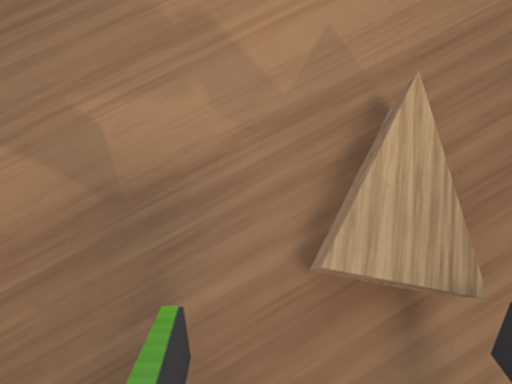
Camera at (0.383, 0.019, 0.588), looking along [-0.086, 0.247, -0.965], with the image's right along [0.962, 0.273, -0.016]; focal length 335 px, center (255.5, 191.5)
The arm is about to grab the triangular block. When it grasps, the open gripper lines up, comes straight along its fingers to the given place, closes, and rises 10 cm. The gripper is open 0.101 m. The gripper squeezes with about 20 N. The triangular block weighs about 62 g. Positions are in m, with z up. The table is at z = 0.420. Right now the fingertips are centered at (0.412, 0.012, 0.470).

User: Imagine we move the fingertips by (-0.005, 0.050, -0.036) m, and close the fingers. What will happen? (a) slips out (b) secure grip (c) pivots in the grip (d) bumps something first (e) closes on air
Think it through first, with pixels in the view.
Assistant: Open fingertips: (229, 208) and (446, 204)
Their height above the table: 0.015 m
Way in: clear.
The fingers overlap it by 0.036 m from their tips.
Width at the pads: 0.059 m
Once gripped, the pads press on it head-on.
Weight: about 62 g
Center of mass: (393, 212)
The pads can hold that.
Answer: b

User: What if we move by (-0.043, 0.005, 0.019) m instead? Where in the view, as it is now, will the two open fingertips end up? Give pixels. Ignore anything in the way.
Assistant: (36, 281) and (391, 275)

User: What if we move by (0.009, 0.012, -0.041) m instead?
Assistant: (233, 297) and (459, 294)
